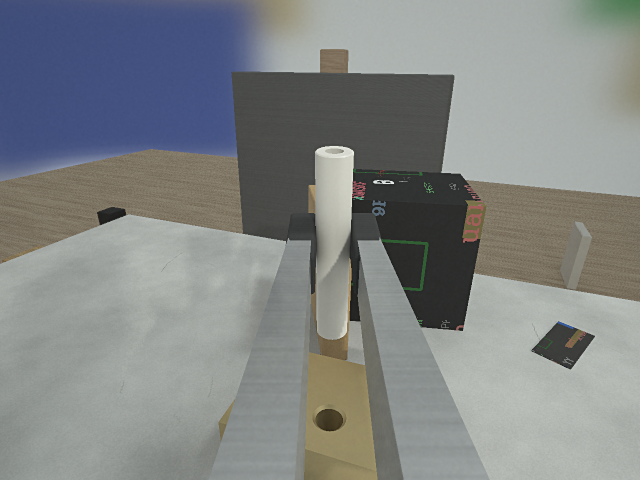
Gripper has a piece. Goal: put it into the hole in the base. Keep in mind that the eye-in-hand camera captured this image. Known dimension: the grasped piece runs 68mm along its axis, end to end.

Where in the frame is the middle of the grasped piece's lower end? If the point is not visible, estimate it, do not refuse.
x=331, y=329
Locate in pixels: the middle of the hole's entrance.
x=329, y=417
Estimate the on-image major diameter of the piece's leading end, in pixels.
30 px
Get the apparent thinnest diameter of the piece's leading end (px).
20 px
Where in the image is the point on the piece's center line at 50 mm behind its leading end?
x=333, y=207
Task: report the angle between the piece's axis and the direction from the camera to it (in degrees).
48°
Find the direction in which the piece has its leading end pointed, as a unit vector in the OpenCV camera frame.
[0.00, 0.87, 0.49]
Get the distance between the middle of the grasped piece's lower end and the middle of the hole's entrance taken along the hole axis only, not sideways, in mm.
45.2 mm
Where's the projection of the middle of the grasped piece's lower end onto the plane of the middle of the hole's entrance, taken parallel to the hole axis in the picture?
x=329, y=417
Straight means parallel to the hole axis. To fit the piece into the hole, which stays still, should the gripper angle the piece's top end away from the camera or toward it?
Angle the top end 6 degrees away from the camera.
